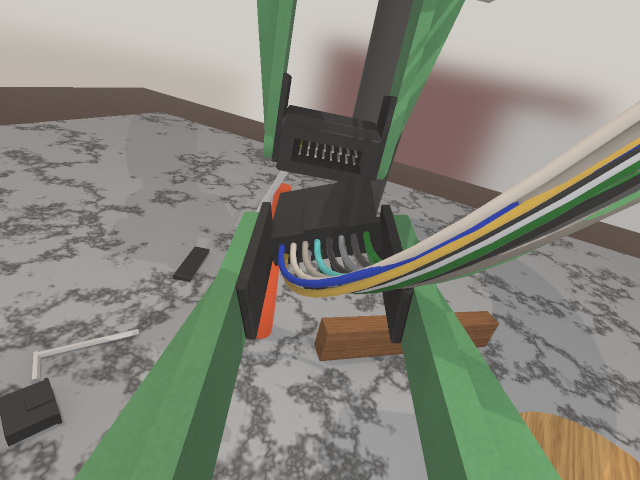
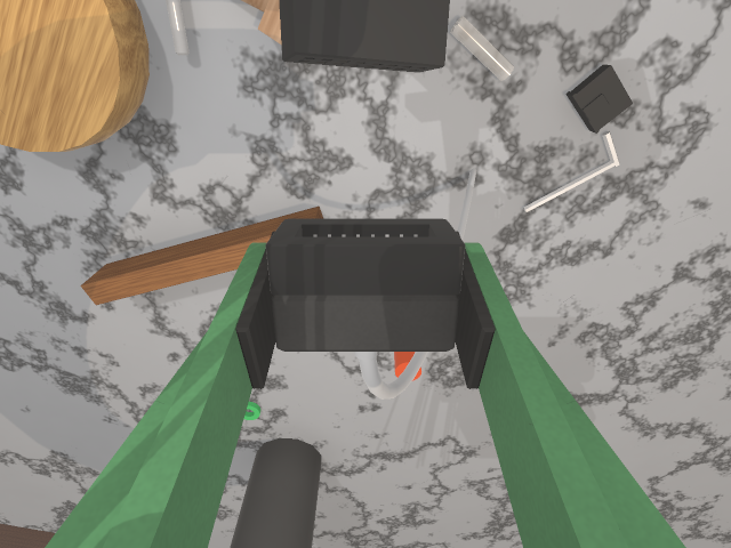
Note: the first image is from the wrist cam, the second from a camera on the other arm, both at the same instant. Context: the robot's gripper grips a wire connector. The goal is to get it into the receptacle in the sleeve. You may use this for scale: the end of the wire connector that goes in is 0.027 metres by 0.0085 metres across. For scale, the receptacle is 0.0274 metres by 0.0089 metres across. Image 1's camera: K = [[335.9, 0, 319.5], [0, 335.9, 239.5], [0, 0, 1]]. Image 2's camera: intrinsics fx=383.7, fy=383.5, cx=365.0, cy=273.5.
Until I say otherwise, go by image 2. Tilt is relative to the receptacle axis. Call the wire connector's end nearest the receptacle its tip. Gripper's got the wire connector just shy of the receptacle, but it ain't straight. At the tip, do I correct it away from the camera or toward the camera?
Away
